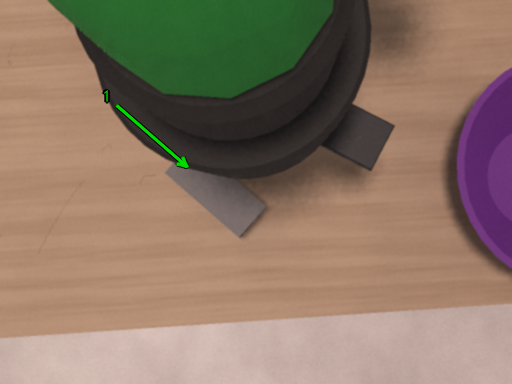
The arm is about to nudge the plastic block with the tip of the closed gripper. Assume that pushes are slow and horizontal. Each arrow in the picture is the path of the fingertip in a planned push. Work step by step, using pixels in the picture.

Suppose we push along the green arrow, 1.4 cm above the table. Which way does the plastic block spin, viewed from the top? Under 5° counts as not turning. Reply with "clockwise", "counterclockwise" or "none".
Center of mass: [217, 192]
Path: [117, 106] to [186, 166]
The line of the push goes through the center of mass.
That leaves almost no lever to turn it.
Answer: none
